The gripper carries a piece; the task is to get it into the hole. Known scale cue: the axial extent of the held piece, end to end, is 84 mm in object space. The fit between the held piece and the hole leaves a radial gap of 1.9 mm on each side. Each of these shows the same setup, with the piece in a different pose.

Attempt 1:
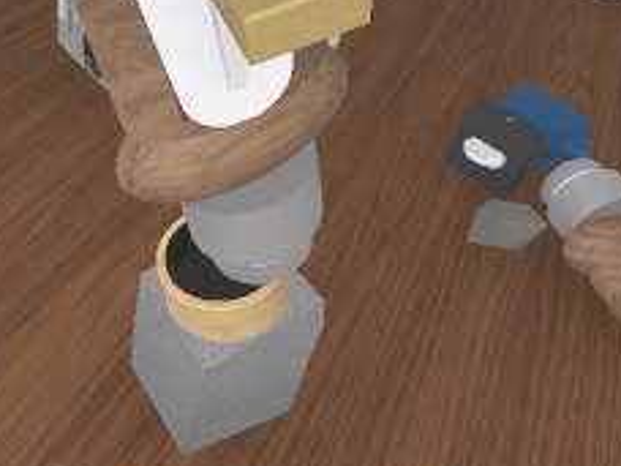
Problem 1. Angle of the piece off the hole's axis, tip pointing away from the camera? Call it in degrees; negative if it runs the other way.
-1

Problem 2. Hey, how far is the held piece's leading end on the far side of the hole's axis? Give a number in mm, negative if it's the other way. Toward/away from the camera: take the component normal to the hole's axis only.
-1.2

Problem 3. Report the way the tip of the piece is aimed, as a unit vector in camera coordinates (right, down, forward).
[0.25, 0.62, 0.75]

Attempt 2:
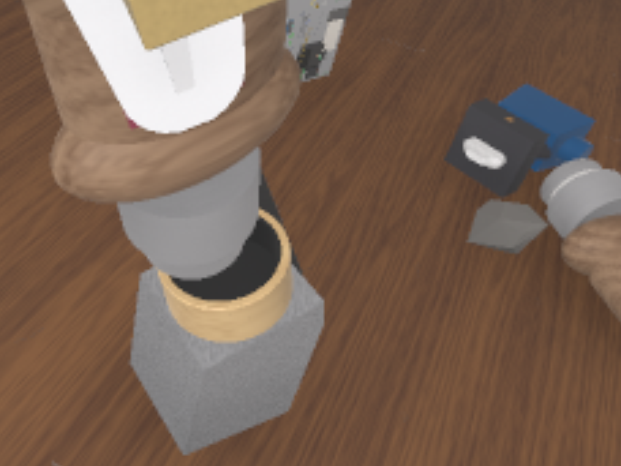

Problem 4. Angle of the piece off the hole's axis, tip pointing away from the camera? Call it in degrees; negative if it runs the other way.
5

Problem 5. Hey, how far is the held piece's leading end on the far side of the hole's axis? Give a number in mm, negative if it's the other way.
-1.1

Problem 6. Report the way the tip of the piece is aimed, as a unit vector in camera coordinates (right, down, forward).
[0.11, 0.55, 0.83]

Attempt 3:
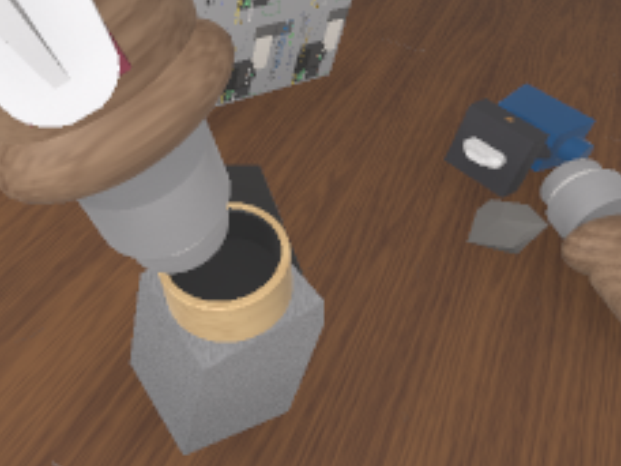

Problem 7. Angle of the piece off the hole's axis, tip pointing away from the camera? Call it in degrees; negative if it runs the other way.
2

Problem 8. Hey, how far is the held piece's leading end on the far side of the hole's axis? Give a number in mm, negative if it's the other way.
-1.0

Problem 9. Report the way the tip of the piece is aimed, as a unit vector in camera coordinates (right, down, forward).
[0.33, 0.55, 0.77]
